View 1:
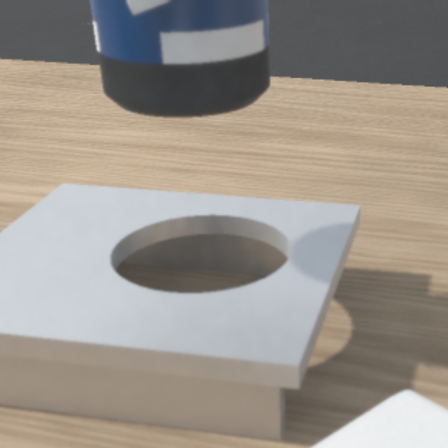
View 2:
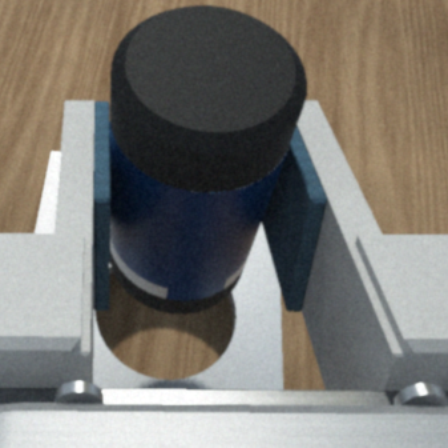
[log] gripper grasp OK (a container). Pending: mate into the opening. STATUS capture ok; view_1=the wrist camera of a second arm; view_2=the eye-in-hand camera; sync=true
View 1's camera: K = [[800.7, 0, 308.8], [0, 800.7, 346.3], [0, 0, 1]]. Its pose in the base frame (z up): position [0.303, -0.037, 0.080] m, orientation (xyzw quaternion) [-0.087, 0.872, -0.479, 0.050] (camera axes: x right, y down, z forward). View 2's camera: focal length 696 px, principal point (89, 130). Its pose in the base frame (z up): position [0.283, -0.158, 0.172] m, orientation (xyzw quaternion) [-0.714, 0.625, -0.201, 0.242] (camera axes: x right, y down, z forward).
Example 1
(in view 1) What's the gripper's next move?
It's lined up and straight, so push it straight in.
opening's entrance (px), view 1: (201, 250)
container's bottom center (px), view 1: (188, 97)
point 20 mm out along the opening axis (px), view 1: (192, 144)
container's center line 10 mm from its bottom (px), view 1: (183, 33)
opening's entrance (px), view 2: (165, 308)
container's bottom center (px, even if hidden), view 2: (175, 253)
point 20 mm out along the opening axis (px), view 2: (171, 270)
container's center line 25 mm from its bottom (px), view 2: (187, 187)
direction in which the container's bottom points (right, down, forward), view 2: [0.02, 0.60, 0.80]
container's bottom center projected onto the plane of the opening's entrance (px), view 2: (165, 308)
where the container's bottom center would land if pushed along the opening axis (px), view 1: (201, 250)
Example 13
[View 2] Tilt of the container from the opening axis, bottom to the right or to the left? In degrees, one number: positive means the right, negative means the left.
0.0
